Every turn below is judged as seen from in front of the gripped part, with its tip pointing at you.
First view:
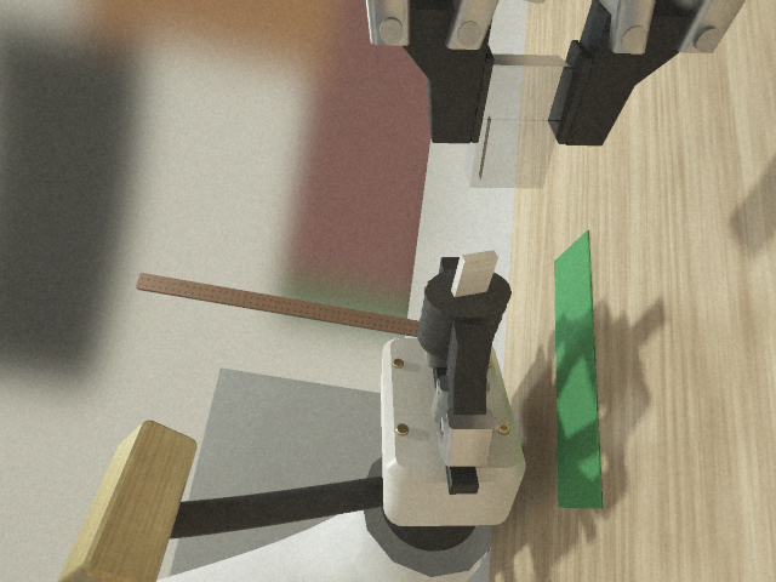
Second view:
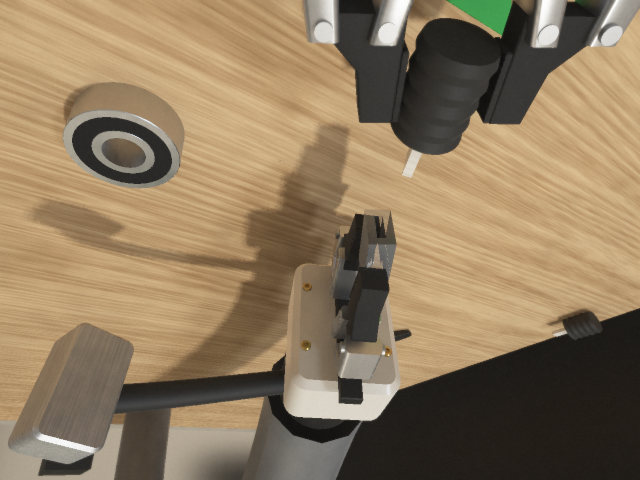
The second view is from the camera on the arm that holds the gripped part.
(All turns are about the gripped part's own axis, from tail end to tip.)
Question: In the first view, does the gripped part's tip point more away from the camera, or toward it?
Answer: toward
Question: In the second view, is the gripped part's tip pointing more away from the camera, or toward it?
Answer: away
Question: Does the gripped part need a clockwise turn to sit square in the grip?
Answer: yes
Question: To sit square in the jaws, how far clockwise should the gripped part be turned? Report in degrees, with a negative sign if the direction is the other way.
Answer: 16
